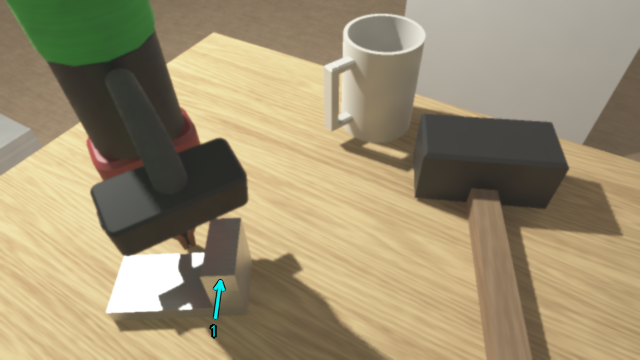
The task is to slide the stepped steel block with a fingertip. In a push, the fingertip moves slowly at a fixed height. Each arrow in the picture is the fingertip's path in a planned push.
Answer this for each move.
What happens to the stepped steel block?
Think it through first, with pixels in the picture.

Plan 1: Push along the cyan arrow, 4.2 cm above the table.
Center of mass: [201, 275]
Path: [215, 317] to [220, 281]
Looking along the push, its line passes 2.1 cm right of the center of mass.
Pushing on the right turns it counterclockwise.
Answer: It slides, and turns counterclockwise by about 10° (seen from above).
